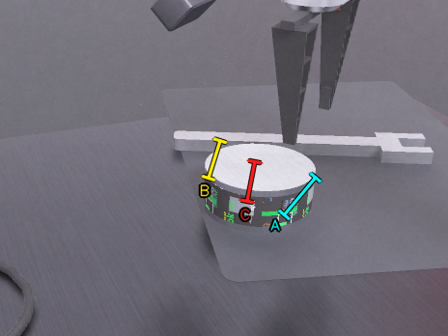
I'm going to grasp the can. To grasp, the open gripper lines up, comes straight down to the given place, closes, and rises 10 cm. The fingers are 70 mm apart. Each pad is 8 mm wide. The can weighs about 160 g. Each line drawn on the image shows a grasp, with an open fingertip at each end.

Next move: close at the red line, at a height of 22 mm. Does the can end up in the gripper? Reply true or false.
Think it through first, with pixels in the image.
Open fingertips: [247, 201] and [254, 161]
Way in: a finger hits the can at [251, 146].
Answer: false
